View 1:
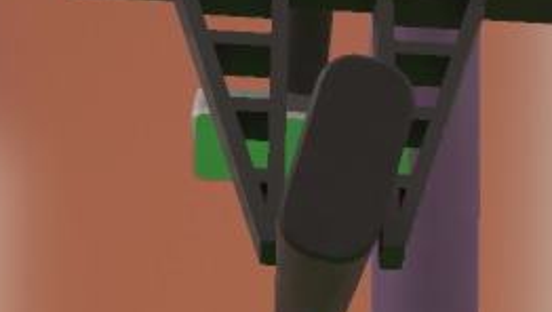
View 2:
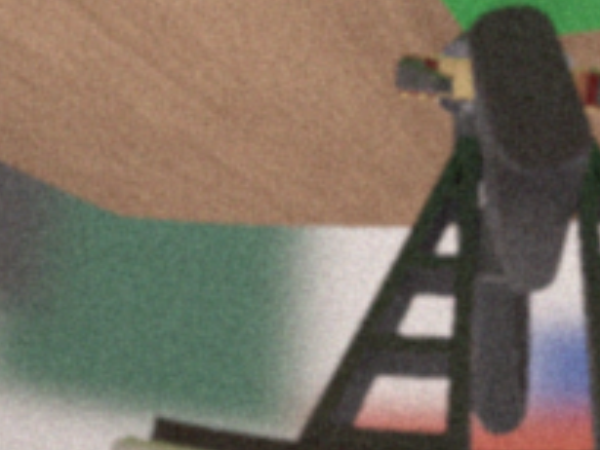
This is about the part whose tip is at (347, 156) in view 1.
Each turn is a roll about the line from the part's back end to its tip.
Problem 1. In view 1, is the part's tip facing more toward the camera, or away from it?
Toward
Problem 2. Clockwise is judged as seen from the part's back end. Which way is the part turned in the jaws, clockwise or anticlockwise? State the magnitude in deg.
Anticlockwise, 15.2°
